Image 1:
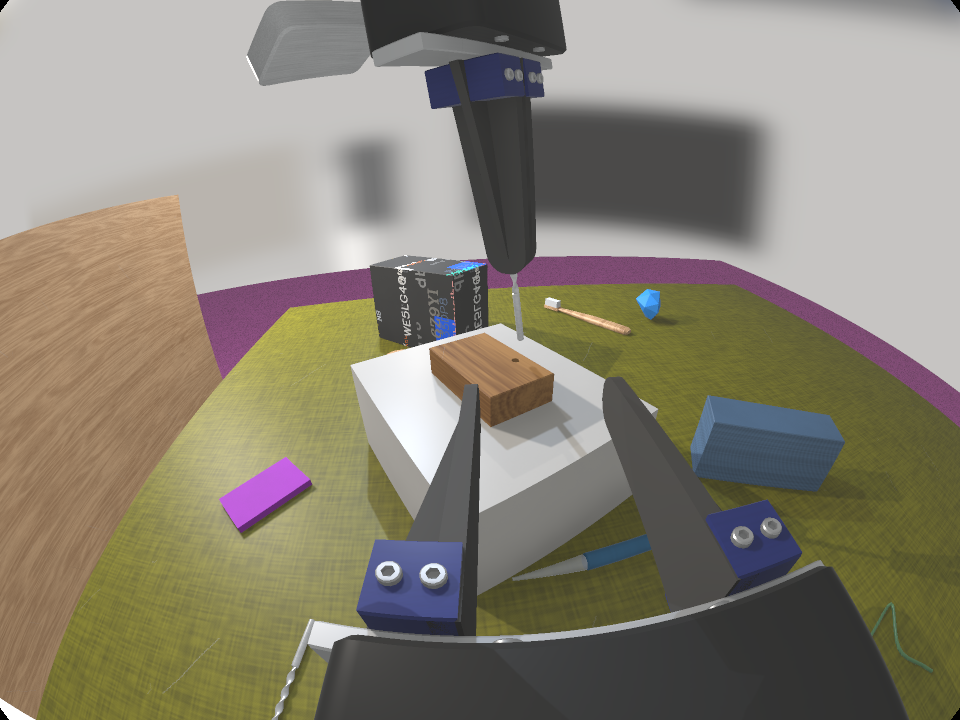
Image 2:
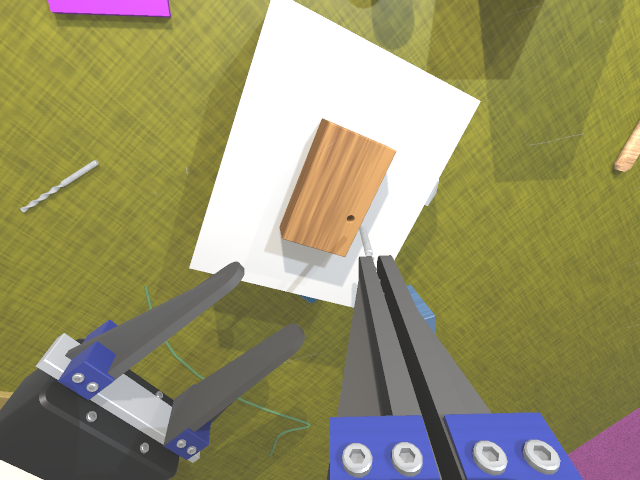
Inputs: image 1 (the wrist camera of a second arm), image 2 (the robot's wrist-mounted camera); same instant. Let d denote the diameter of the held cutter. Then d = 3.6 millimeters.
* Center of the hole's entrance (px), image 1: [515, 360]
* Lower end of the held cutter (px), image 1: [520, 339]
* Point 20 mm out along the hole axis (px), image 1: [516, 326]
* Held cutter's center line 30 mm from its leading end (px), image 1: [515, 289]
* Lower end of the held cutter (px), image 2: [362, 228]
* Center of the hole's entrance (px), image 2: [350, 219]
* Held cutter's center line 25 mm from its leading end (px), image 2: [368, 250]
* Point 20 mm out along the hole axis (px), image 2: [361, 234]
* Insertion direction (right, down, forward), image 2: [-0.18, -0.42, 0.89]
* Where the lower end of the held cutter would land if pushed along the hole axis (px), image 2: [356, 220]
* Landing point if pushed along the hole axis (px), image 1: [520, 358]
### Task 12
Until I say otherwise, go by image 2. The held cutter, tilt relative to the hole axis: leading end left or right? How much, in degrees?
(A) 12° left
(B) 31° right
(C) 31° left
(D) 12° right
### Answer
D
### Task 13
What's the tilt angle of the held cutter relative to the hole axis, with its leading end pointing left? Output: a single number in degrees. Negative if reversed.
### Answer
-12
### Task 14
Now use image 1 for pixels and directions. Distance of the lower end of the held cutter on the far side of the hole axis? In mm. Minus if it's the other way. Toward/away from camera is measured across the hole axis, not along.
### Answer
2
